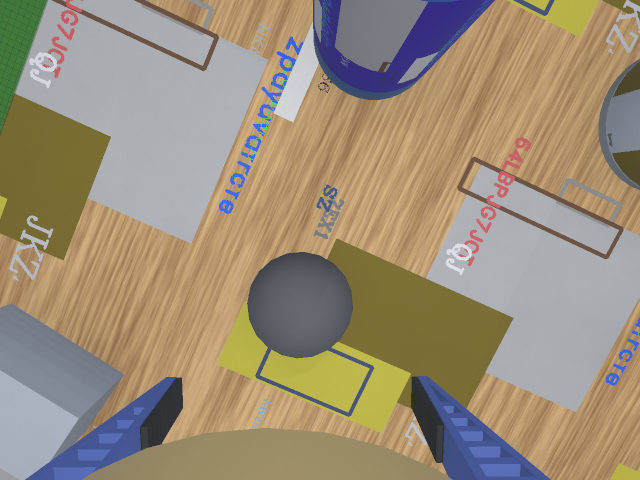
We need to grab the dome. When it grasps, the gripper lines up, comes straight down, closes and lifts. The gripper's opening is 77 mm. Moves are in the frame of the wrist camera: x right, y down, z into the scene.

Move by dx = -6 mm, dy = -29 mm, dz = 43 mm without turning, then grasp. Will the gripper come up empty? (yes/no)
yes

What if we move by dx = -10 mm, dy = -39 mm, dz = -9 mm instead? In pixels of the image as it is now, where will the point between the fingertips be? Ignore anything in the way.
(263, 279)

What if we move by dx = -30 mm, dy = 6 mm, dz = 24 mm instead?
(224, 384)

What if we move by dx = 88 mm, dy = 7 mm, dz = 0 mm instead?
(557, 413)

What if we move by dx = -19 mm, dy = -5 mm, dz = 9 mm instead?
(246, 367)
